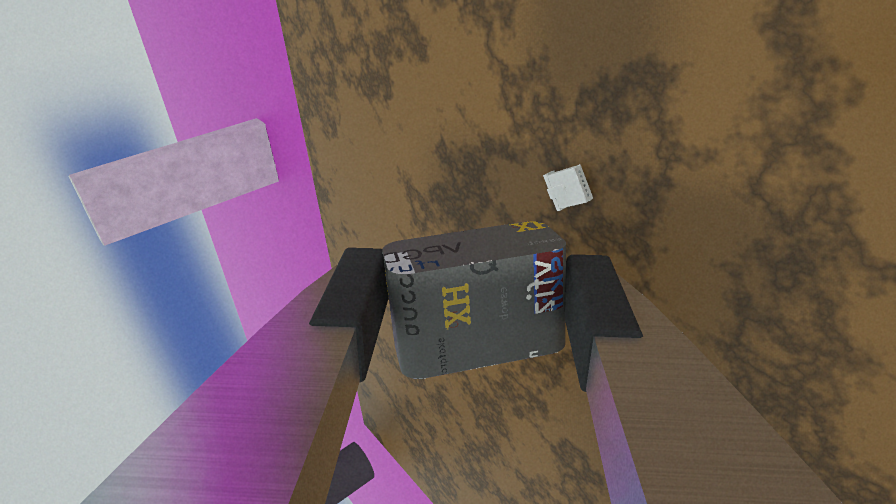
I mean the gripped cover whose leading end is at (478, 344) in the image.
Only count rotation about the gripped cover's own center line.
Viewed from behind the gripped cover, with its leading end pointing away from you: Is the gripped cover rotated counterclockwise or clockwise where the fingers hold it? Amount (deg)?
Counterclockwise, 16 degrees

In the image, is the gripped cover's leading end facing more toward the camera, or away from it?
Away
